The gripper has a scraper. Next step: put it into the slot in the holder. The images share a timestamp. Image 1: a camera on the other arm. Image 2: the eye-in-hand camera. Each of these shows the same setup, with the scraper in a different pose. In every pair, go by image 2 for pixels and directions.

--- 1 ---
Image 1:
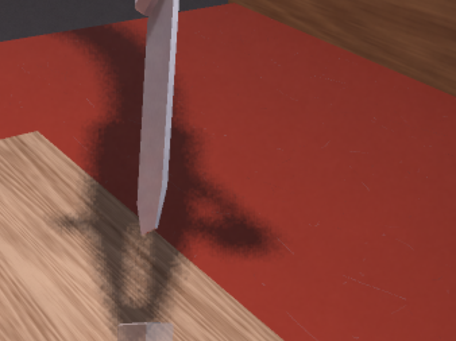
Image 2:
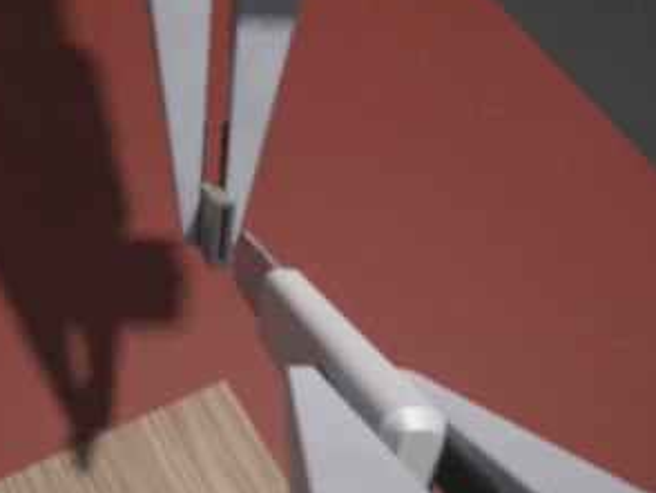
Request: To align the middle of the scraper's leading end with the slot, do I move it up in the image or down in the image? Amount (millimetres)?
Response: 0.0 mm
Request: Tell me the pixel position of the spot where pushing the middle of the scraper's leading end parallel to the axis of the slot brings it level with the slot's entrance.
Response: (222, 236)

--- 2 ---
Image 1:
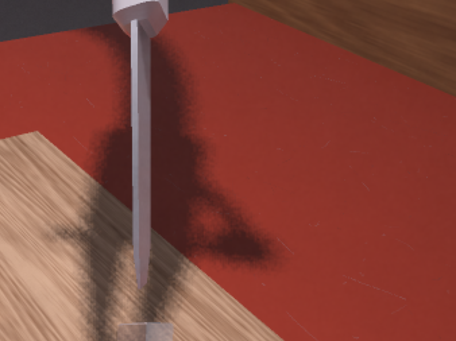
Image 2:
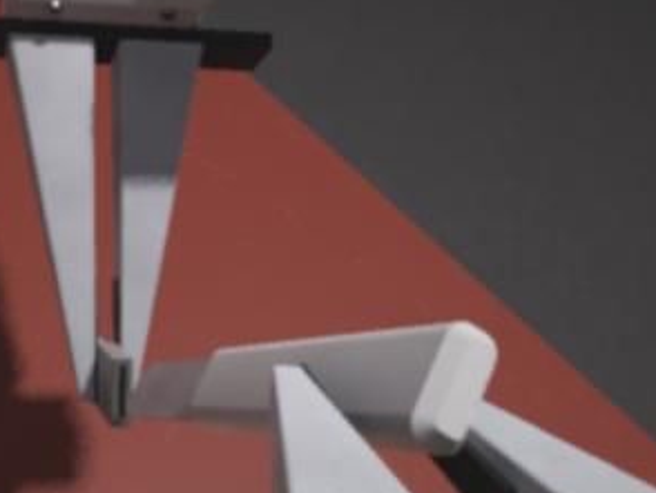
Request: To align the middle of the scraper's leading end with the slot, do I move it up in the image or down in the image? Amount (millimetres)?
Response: 2.4 mm down
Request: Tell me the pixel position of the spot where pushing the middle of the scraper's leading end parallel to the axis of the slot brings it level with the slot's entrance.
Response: (127, 384)

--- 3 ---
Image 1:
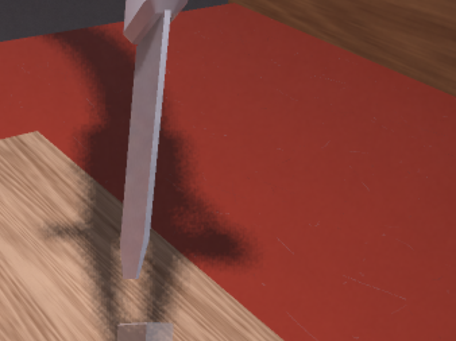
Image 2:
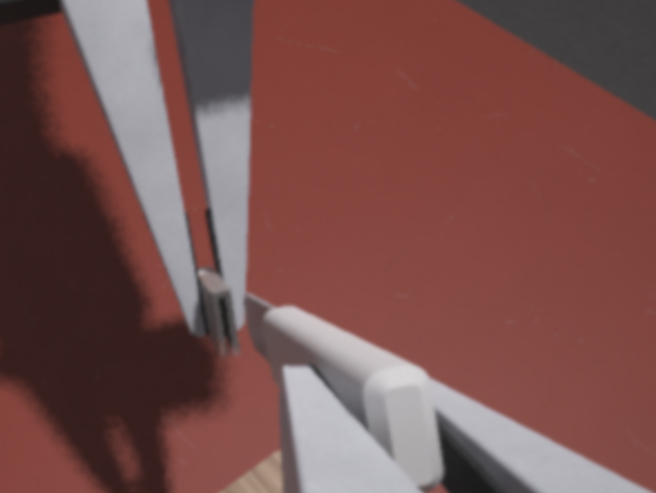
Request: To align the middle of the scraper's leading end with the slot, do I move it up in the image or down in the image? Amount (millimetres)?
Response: 4.1 mm down
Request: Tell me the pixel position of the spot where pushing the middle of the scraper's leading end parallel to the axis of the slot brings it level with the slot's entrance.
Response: (240, 310)

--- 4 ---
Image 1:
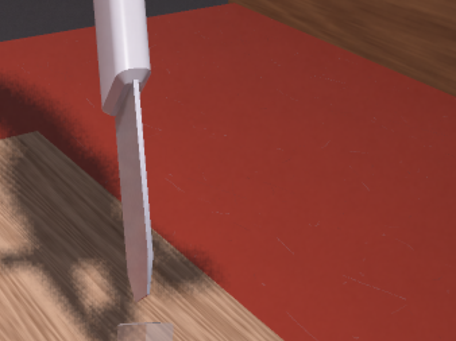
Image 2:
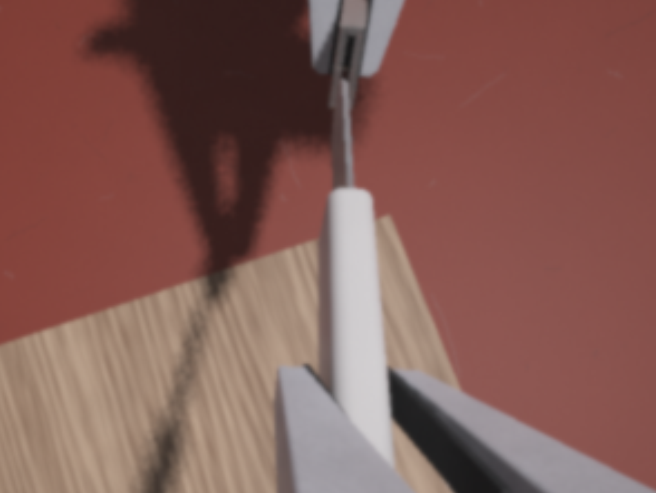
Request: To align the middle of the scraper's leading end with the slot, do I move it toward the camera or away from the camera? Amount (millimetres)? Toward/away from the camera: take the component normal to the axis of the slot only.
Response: 4.3 mm toward
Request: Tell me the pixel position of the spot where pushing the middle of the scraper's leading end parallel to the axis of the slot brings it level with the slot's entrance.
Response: (339, 87)

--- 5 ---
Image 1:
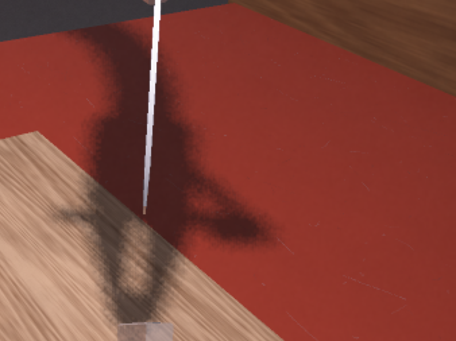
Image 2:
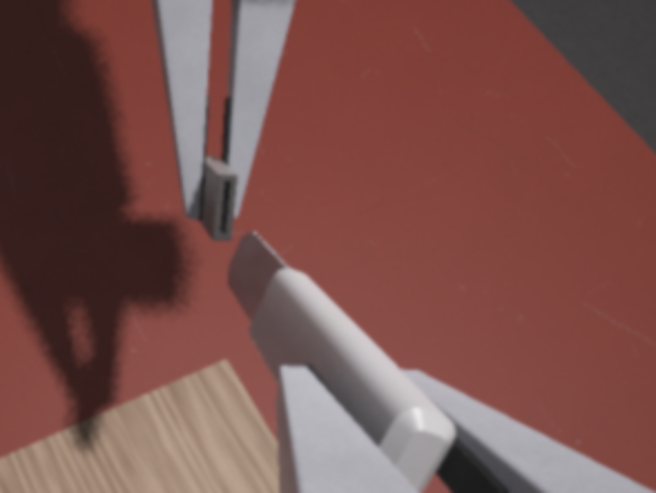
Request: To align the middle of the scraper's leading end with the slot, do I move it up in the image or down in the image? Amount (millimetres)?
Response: 6.5 mm up
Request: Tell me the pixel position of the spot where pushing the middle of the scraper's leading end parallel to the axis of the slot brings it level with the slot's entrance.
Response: (219, 230)
